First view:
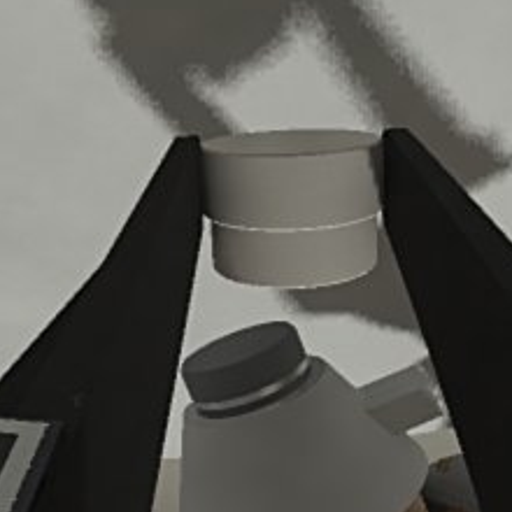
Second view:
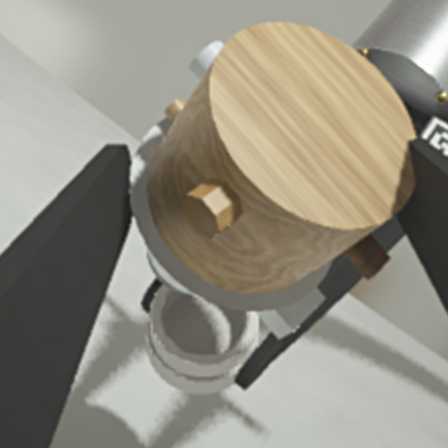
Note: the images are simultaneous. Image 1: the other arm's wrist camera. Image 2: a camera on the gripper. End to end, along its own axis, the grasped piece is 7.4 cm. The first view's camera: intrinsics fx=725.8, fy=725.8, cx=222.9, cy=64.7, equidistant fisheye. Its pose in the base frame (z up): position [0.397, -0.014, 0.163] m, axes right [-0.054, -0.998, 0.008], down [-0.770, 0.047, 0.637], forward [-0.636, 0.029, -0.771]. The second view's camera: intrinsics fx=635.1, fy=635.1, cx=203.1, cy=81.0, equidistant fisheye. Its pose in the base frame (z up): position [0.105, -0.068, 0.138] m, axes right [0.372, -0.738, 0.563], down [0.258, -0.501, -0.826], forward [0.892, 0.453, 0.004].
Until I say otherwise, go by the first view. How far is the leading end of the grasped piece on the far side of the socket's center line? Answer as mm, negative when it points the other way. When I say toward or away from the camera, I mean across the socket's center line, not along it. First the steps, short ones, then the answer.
The first view: tip at (236, 345), socket at (295, 262)
The second view: tip at (186, 255), socket at (204, 314)
Let g be the gap along the axis, d the offset away from the first view's camera, and s the offset to the right in the first view
s ≈ -12.0 mm
In the first view it looks 16.1 mm out along the axis: 0.96 g - 0.3 d - 0.01 s = 16.1
In the second view it looks 15.8 mm out along the axis: 0.42 g - 0.75 d - 0.51 s = 15.8
Solving: g = 15.3 mm, d = -4.3 mm
Answer: -4.3
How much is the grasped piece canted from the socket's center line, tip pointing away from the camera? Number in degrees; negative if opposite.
7
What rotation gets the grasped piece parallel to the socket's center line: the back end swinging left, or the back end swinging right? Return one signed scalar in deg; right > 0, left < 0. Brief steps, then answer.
Tip at (236, 345)
30 mm back along its center line: (289, 473)
If it were straight, that would be at (242, 472)
The difference has a component of 47.6 px right
At about 4.92 px/mm, that's 47.6 / 4.92 = 9.7 mm
Its back end leans asin(9.7 / 30) = 19° that way, so its tip points left
Answer: -19
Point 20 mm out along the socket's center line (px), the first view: (297, 355)
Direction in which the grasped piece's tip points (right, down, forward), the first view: [-0.36, -0.93, 0.11]
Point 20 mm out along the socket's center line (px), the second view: (209, 283)
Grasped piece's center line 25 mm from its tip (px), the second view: (221, 220)
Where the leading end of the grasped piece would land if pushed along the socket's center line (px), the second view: (184, 280)
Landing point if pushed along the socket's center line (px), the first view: (232, 271)
